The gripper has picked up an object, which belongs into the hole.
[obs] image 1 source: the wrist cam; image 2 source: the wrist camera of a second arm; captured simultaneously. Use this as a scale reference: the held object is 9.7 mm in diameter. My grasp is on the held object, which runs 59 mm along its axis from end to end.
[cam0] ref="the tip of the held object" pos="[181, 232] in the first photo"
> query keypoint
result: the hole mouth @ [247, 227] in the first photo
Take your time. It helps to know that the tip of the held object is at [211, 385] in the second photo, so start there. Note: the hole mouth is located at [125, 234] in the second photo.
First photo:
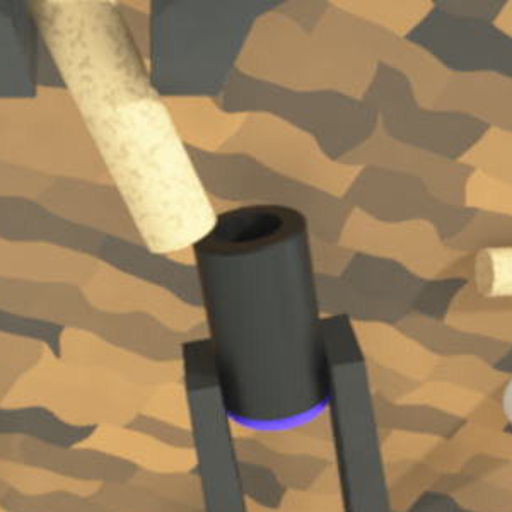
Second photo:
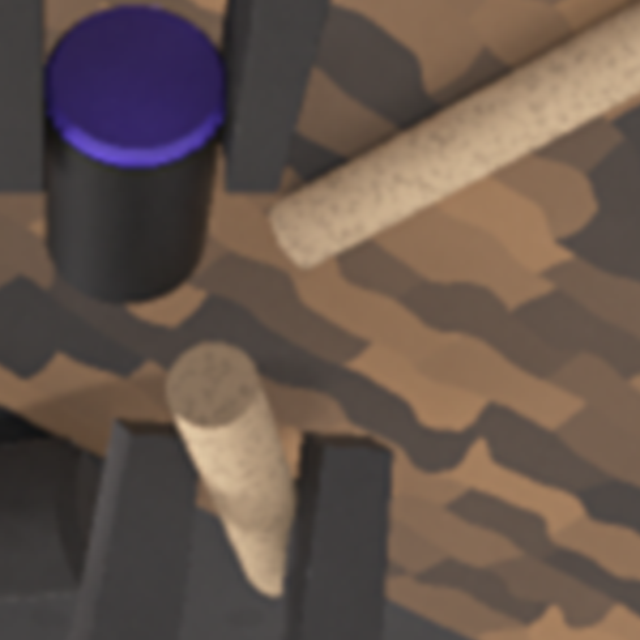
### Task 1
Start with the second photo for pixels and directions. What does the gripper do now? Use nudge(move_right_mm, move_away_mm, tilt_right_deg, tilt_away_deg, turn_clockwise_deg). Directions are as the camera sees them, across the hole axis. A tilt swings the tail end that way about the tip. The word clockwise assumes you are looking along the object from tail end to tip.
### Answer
nudge(-10.8, 12.8, -13, -2, 0)
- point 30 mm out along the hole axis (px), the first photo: [213, 22]
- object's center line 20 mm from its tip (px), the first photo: [117, 97]
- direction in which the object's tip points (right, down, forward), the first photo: [0.43, 0.80, 0.42]
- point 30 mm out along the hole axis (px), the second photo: [117, 353]
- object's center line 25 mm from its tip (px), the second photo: [245, 469]
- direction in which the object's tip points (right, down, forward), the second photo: [-0.23, -0.53, -0.82]
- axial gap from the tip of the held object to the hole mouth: 7.1 mm
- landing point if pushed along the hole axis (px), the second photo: [217, 357]
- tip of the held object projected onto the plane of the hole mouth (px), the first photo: [191, 280]
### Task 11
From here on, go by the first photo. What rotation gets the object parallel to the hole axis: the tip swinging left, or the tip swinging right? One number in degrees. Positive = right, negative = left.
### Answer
-13
